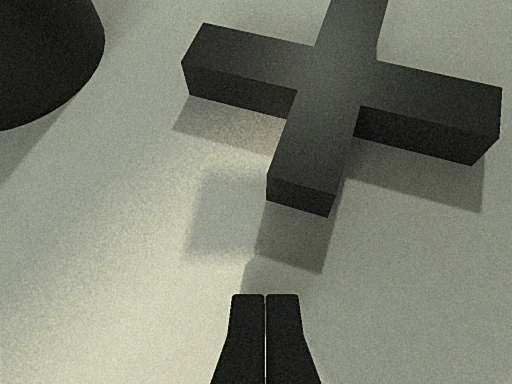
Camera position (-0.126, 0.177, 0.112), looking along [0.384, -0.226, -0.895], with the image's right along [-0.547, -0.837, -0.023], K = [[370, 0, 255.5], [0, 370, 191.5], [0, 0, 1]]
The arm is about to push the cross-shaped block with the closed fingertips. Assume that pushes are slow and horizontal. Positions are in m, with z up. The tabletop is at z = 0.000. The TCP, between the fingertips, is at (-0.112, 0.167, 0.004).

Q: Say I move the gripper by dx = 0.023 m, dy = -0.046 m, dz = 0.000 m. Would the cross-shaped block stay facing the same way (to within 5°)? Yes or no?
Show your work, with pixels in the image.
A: The push goes from (265, 306) to (342, 167).
In the image, it goes mostly up.
The center of mass is at (332, 91). Projected to the push's height, it's at (330, 99).
The push's line passes right of the center of mass.
Pushing up, right of the center of mass, turns it counterclockwise.
Answer: No
